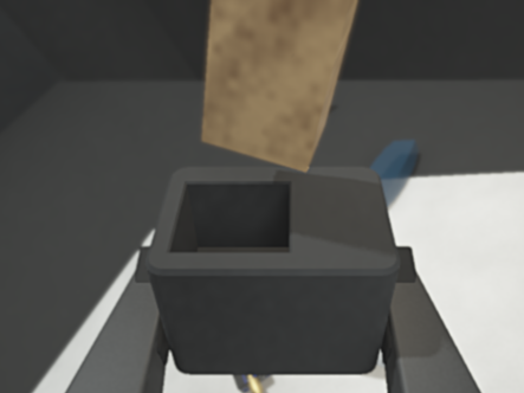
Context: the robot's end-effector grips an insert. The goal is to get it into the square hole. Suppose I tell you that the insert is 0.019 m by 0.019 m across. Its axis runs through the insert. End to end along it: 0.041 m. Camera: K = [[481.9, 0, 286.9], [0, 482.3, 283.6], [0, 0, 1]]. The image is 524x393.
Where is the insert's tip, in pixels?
(267, 132)

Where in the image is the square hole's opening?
(234, 213)

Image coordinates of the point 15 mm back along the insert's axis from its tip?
(282, 49)

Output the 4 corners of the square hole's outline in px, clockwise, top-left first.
(186, 182), (289, 182), (289, 251), (168, 251)

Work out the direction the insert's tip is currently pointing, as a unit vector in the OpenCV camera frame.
[-0.19, 0.68, 0.70]

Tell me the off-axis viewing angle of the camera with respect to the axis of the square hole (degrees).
53

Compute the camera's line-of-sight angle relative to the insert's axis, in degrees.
62

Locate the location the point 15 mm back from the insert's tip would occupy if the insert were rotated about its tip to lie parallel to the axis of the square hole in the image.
(265, 47)

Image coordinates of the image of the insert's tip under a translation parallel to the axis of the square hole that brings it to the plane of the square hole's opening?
(269, 190)

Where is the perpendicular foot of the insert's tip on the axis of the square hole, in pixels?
(228, 154)

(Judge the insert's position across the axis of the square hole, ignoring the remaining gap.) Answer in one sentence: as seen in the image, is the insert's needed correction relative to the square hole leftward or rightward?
Its needed correction is leftward.

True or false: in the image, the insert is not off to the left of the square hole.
True

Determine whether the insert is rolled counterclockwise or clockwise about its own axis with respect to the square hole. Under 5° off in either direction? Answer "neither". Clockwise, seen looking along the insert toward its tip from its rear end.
Clockwise

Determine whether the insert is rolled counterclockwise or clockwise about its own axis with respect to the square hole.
Clockwise

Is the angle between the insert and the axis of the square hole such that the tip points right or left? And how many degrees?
11° left

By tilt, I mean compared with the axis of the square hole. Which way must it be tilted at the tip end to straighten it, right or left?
right

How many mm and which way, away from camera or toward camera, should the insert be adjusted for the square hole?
7.2 mm toward the camera.

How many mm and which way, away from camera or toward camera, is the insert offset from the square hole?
7.2 mm away from the camera.

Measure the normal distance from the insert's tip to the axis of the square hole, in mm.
10.3
